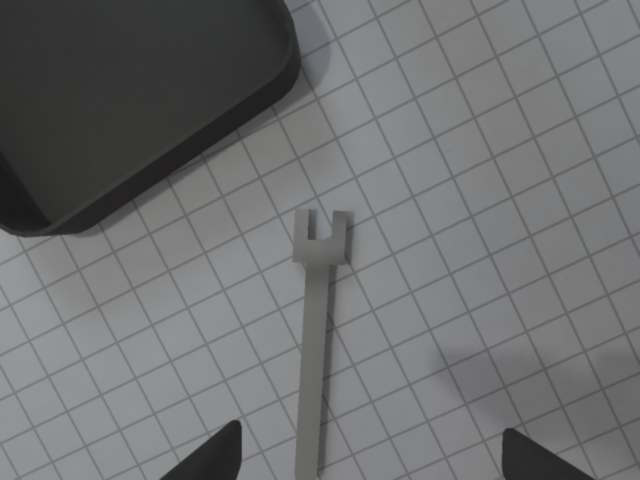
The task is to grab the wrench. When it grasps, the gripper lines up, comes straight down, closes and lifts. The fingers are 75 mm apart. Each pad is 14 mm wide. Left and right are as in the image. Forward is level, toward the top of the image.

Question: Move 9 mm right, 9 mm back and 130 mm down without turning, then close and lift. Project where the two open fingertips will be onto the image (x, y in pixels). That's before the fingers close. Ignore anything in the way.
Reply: (307, 333) and (426, 336)

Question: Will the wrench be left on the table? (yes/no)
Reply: yes
